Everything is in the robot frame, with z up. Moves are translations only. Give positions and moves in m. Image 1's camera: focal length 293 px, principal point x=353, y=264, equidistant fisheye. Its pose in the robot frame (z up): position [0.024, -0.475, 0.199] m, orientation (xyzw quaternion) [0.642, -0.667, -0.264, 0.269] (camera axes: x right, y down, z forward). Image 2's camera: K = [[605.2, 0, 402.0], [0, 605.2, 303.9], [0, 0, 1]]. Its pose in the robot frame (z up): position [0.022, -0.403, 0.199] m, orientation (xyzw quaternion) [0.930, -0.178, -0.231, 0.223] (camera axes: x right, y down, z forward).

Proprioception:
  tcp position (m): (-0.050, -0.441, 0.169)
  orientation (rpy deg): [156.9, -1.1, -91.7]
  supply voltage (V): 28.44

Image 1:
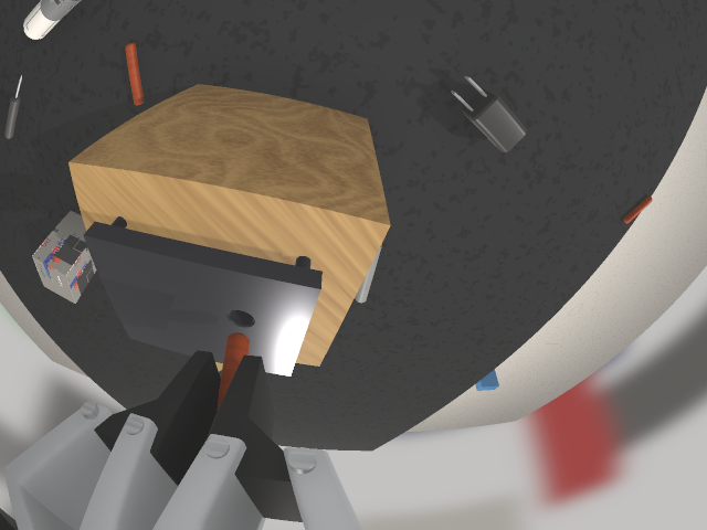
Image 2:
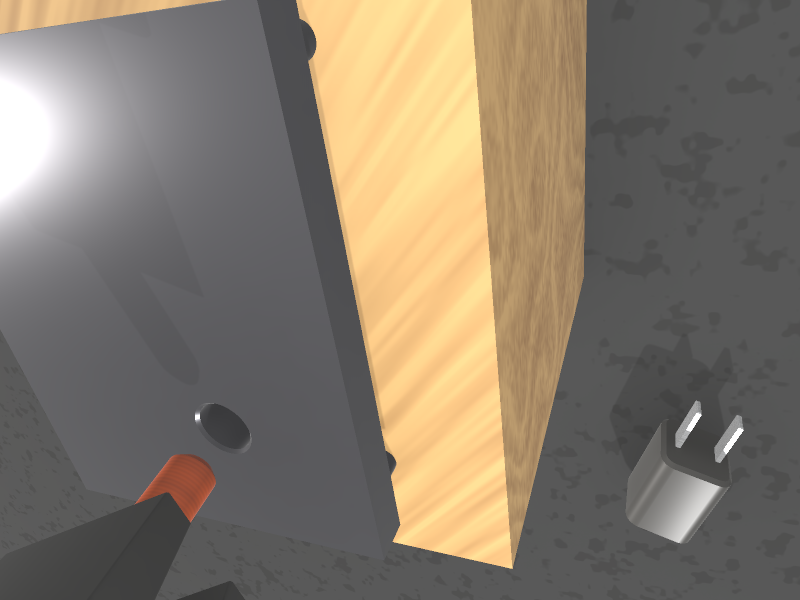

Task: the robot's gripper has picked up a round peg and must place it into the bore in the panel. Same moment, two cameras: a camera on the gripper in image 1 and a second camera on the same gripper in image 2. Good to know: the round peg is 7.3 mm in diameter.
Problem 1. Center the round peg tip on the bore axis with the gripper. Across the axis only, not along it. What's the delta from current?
(0.000, 0.001, 0.000)
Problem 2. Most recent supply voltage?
28.44 V
